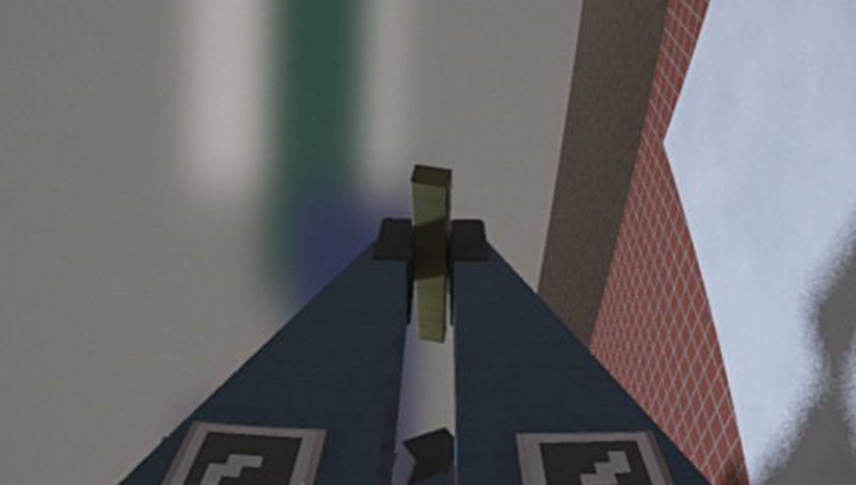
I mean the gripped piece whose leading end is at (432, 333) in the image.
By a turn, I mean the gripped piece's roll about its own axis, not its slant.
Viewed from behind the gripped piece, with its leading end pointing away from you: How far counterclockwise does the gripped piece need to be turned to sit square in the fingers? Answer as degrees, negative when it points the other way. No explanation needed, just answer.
10

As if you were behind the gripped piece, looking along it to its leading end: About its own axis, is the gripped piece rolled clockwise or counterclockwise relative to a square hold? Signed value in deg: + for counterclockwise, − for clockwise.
-10

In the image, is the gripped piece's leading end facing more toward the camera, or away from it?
away
